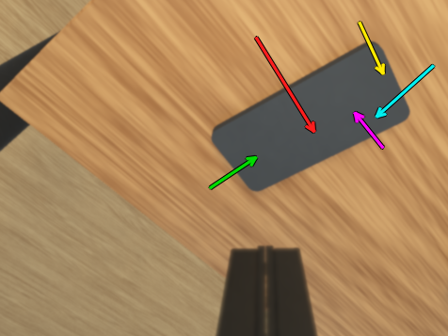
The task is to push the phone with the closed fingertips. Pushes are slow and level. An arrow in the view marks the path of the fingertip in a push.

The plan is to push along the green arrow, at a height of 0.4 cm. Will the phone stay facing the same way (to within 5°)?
Yes

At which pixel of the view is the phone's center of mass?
(308, 123)

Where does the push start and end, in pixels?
From (210, 187) to (255, 157)
